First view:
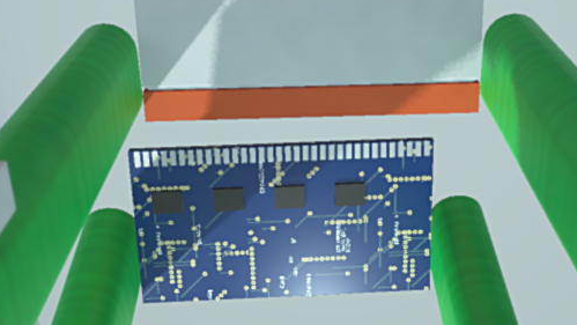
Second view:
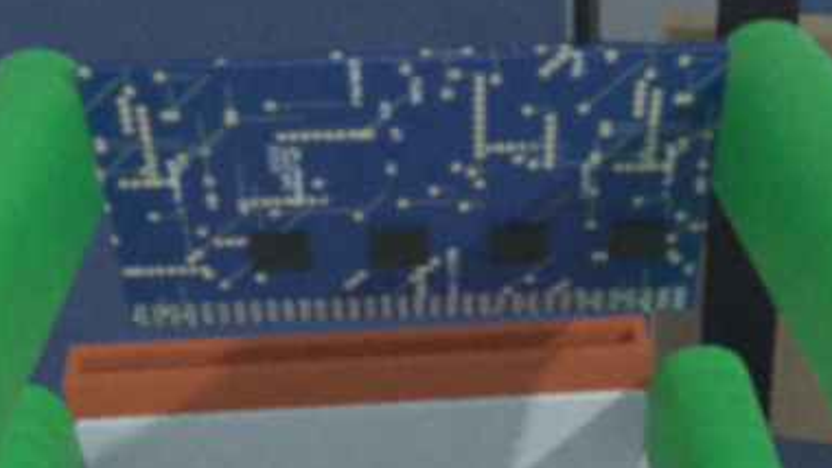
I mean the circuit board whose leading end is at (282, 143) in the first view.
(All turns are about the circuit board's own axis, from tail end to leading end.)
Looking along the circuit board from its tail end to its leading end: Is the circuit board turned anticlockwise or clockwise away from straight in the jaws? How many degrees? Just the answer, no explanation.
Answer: 0.7° clockwise

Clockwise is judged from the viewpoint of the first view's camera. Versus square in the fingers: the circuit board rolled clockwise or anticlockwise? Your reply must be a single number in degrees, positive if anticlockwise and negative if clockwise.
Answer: 0.7

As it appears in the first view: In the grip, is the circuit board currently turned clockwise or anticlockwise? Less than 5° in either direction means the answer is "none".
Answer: none
